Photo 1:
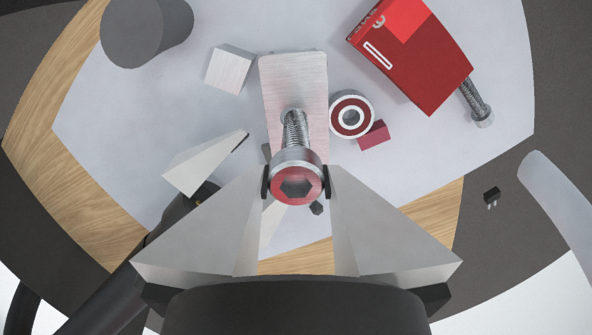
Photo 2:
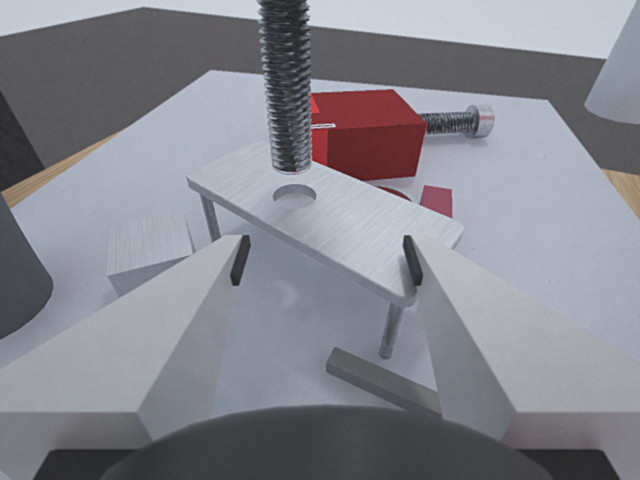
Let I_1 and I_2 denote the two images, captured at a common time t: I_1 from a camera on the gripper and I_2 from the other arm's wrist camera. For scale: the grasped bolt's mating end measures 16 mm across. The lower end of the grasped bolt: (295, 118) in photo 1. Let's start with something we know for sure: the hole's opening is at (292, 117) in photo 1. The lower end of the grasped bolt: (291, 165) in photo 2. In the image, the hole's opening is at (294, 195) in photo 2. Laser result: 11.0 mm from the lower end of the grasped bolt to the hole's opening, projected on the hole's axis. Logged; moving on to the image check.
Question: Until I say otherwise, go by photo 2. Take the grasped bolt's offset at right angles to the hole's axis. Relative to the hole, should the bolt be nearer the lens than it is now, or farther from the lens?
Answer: Nearer
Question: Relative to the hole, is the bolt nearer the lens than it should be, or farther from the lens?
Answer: Farther
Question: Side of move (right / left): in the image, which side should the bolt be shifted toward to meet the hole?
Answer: Right
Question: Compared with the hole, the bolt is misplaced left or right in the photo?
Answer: Left
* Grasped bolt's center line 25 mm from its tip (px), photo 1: (295, 135)
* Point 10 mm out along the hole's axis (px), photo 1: (291, 123)
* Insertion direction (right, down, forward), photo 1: [0.00, -0.58, 0.82]
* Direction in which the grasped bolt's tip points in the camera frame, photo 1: [0.00, -0.57, 0.82]
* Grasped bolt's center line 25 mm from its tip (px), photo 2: (288, 100)
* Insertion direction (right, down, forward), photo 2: [-0.03, 0.75, 0.66]
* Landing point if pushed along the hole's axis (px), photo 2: (292, 189)
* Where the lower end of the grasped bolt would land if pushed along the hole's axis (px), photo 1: (295, 112)
